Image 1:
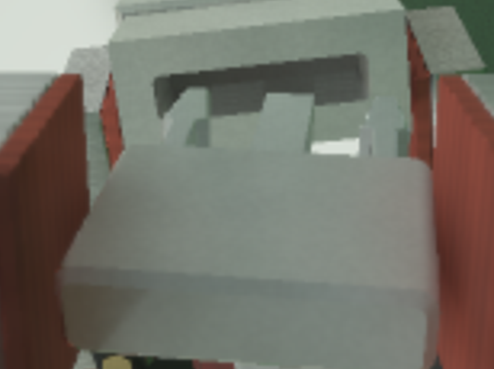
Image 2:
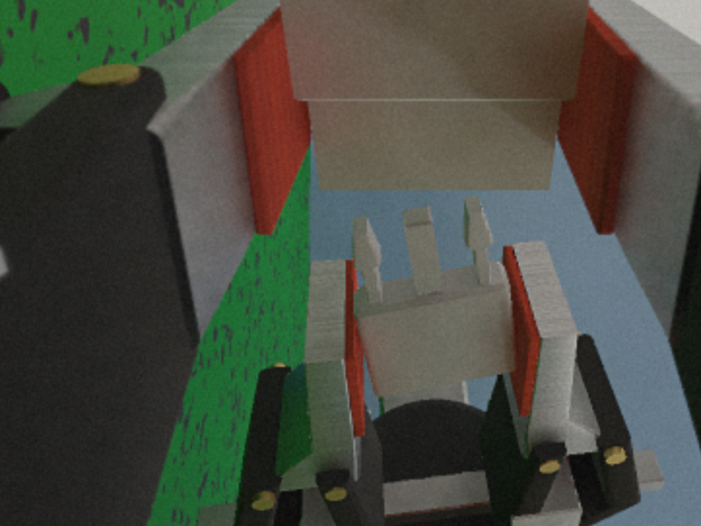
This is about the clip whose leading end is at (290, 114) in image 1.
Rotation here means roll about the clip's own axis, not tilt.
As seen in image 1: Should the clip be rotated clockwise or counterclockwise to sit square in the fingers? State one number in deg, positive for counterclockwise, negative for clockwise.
-0.5
